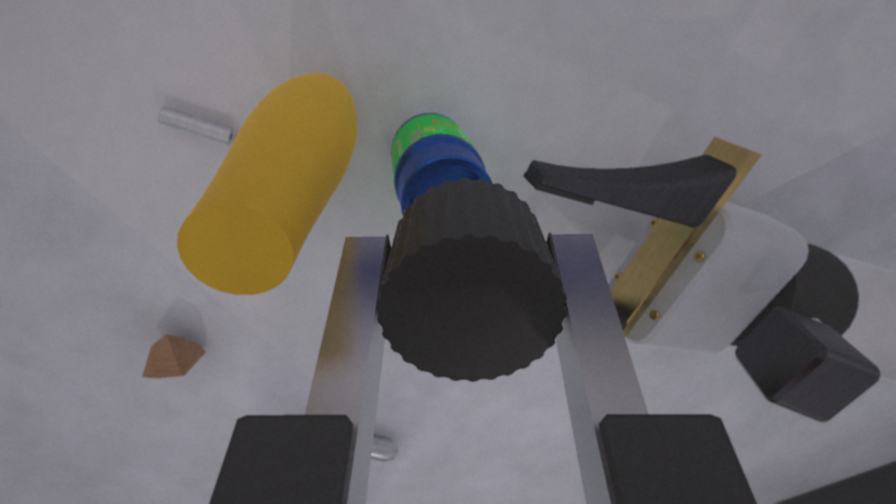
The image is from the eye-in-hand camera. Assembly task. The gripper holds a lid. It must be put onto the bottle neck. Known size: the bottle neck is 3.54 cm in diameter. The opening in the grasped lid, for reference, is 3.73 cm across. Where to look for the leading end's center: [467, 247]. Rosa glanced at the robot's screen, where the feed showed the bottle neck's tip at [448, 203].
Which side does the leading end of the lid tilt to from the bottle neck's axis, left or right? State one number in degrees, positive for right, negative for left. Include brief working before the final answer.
Leading end at [467, 247]
30 mm back along its center line: [471, 315]
If it were straight, that would be at [492, 314]
The difference has a component of 20.7 px left
At about 4.4 px/mm, that's 20.7 / 4.4 = 4.7 mm
Its tail end leans asin(4.7 / 30) = 9° that way, so its leading end points right
So: +9
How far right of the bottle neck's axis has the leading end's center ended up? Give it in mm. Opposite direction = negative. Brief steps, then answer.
Leading end at [467, 247], bottle neck at [448, 203]
Gap along the axis ≈ 34.6 mm
Pushed straight on, it lands at [449, 199]
Its miss has a component of 1.5 px right
Scale that way ≈ 2.72 px/mm
Offset = 1.5 / 2.72 = 0.6 mm
So: +0.6
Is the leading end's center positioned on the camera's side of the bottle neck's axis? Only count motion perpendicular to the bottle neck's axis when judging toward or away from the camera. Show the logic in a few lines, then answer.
Leading end at [467, 247], bottle neck at [448, 203]
Gap along the axis ≈ 34.6 mm
Pushed straight on, it lands at [449, 199]
Its miss has a component of 3.2 px towards the camera
Scale that way ≈ 2.47 px/mm
Offset = 3.2 / 2.47 = 1.3 mm
So: yes
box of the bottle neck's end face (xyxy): [402, 158, 493, 242]
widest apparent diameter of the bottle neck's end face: 92 px
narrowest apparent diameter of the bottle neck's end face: 83 px
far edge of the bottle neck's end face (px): [462, 239]
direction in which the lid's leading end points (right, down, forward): [0.01, -0.52, 0.85]
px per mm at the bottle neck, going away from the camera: 2.5
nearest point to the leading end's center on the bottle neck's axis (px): [466, 251]
